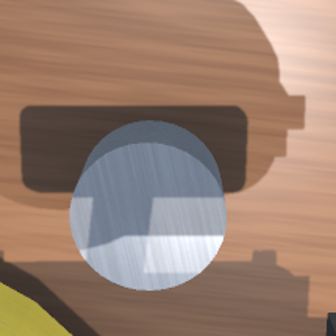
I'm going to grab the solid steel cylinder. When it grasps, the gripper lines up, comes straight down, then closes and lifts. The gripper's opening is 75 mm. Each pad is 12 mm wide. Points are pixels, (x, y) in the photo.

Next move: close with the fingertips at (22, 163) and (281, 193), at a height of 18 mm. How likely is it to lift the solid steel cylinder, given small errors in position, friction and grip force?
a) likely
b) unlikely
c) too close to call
a
